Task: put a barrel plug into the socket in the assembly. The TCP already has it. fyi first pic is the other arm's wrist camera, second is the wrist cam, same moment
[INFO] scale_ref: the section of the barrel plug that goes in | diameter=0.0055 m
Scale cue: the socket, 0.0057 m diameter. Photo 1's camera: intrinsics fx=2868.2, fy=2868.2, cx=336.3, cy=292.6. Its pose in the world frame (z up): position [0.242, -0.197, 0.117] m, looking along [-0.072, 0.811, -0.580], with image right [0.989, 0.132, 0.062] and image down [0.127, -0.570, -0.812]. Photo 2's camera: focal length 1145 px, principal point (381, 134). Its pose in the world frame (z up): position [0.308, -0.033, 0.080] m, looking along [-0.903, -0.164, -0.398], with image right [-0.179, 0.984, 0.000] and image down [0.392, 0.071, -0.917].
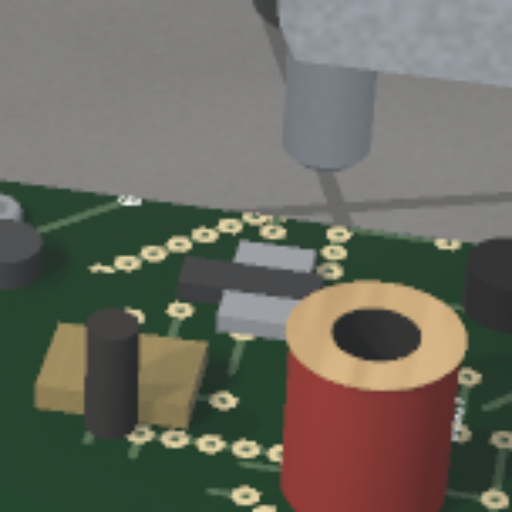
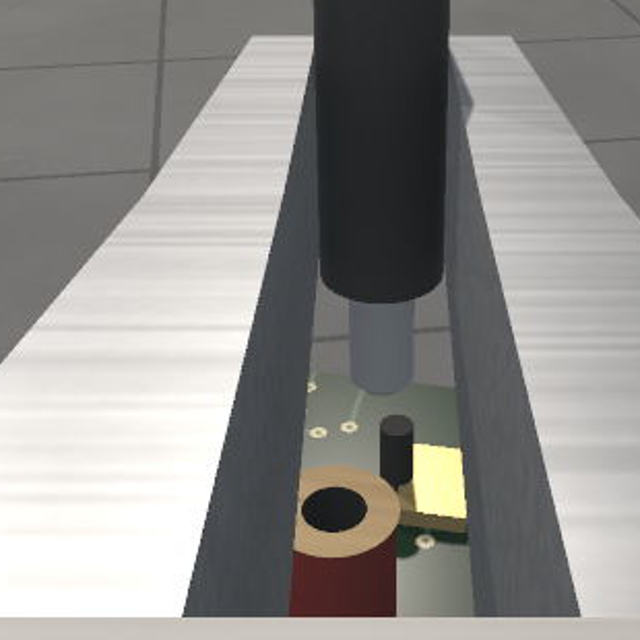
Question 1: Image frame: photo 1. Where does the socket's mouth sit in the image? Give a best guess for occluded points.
(376, 334)
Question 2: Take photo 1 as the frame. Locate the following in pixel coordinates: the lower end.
(325, 155)
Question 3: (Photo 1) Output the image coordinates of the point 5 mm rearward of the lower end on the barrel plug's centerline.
(330, 86)
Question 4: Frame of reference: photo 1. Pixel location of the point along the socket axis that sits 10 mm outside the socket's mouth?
(387, 202)
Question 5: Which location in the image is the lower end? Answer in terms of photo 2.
(381, 382)
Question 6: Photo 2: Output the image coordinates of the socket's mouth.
(334, 509)
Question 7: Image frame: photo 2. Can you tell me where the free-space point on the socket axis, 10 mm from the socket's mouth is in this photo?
(332, 415)
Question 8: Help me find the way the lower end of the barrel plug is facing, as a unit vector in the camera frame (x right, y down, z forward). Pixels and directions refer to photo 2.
[0.00, 0.92, 0.40]
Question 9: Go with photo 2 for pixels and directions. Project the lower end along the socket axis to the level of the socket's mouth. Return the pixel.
(381, 480)
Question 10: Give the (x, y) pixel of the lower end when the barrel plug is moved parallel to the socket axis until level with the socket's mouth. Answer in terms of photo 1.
(315, 295)
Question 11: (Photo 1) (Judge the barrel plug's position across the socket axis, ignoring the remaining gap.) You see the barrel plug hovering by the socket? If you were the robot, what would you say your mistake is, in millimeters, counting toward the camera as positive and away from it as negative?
-3.7 mm
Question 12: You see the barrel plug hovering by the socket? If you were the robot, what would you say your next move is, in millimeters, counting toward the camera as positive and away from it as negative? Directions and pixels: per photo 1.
+3.7 mm
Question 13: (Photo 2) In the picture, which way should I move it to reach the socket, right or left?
left
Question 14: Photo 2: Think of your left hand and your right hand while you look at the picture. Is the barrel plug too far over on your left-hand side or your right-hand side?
It's too far over on the right-hand side.
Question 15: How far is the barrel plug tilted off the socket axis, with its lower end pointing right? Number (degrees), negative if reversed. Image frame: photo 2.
0
